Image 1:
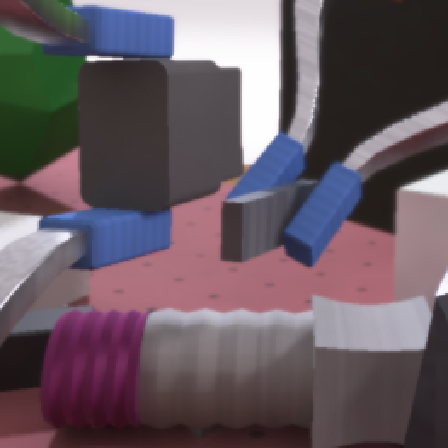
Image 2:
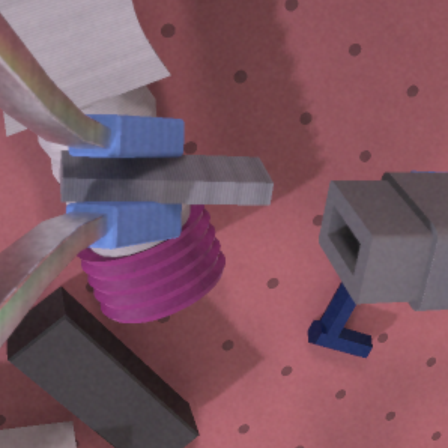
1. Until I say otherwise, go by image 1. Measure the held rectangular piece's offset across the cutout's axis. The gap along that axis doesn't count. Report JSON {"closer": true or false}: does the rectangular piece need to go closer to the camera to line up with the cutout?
{"closer": true}

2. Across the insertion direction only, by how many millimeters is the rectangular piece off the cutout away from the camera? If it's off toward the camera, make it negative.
+6.0 mm

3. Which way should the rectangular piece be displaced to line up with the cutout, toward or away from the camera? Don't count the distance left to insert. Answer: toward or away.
toward

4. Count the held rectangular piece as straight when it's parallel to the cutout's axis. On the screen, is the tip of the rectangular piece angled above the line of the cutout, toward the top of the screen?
Yes

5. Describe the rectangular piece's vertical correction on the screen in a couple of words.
Move it up
